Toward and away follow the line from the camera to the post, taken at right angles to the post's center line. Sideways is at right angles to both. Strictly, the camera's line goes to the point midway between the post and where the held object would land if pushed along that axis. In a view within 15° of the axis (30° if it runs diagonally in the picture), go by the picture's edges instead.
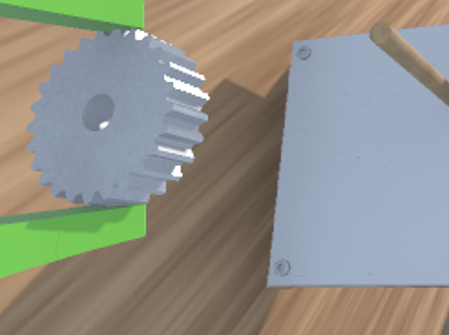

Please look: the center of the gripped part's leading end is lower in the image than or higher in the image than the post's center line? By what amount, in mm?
Lower, 40 mm

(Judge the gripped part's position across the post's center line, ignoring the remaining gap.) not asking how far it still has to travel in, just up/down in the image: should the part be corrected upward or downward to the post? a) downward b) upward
b

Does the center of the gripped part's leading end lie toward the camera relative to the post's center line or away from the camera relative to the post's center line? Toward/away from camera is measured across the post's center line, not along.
Away

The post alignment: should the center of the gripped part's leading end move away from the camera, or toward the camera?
Toward

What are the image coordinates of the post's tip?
[378, 31]

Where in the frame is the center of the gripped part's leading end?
[136, 122]

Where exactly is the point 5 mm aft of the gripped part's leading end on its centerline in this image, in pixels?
[112, 116]

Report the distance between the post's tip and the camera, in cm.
15.2 cm

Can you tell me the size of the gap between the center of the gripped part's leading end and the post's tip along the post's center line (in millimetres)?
38 mm

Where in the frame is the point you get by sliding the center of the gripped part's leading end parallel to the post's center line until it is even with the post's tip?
[266, 165]

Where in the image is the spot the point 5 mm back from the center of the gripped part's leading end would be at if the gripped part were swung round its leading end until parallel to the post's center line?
[112, 115]
